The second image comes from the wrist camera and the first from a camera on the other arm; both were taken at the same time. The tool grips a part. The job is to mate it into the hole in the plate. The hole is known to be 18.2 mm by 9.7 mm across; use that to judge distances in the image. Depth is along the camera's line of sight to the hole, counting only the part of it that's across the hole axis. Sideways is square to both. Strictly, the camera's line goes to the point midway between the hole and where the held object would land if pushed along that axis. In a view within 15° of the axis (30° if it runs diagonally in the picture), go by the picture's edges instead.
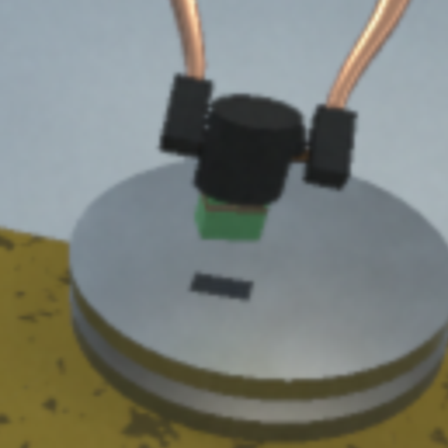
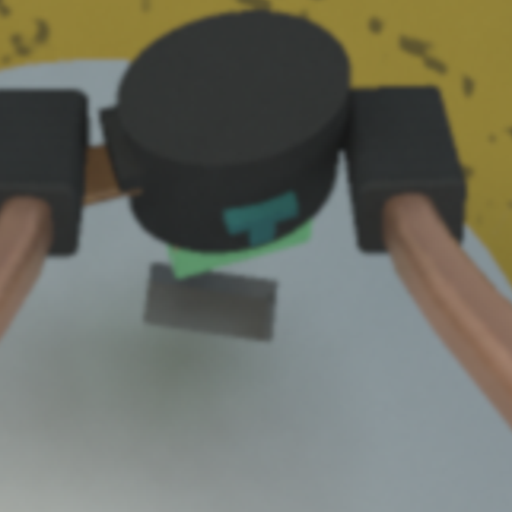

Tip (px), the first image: (226, 231)
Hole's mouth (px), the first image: (221, 286)
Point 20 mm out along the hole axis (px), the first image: (225, 230)
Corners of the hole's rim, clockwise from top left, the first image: (194, 272), (253, 282), (248, 301), (188, 291)
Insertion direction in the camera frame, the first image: [-0.01, 0.87, 0.49]
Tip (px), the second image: (233, 230)
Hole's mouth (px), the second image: (211, 302)
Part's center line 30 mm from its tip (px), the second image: (234, 126)
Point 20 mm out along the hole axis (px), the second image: (234, 250)
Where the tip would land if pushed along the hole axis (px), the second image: (208, 287)
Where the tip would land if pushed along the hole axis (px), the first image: (221, 291)
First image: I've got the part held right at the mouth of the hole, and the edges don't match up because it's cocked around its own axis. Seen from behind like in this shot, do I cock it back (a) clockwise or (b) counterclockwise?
a
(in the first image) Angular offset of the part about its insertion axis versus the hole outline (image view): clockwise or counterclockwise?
counterclockwise
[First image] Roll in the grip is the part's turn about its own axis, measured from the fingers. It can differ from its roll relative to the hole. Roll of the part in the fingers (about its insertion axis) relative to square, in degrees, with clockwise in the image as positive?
-17°
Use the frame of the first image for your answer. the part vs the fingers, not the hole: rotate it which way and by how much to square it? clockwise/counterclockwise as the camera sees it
clockwise, 17°
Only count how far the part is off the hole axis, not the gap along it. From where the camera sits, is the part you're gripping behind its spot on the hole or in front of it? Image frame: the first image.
In front
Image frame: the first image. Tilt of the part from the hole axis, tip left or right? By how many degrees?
Left, 9°
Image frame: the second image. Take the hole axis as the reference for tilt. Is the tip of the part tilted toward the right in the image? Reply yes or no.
yes
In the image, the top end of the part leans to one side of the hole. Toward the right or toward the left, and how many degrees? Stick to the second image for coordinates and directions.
Toward the left, 9°
